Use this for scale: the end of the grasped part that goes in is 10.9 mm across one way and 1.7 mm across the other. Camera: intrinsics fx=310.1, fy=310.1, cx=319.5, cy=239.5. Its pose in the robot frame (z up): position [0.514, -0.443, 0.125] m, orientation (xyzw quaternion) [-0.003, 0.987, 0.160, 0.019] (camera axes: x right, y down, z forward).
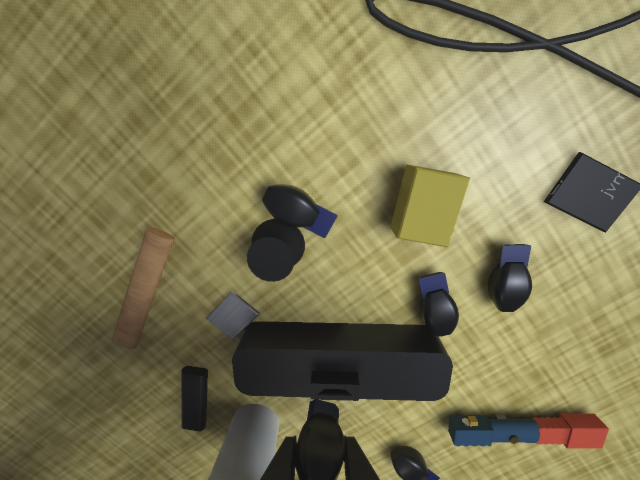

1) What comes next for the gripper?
Tilt the grasped part's back end 3° right, pivoting on its tip. Twist it 13° counterclockwise, as seen from its back end. Move the grasped part 3.7 mm right and 5.2 mm away from the camera. Then guide it straight in.
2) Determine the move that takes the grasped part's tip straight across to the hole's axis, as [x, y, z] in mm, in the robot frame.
[-3.7, 5.2, 0.0]
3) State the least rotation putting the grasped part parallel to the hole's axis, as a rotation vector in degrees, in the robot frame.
[-1, -3, 0]
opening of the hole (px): [334, 392]
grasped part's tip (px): [325, 403]
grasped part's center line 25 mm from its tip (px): [317, 473]
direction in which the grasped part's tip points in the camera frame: [0.10, -0.30, 0.95]
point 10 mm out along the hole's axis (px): [335, 413]
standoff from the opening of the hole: 10.4 mm
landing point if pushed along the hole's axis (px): [325, 381]
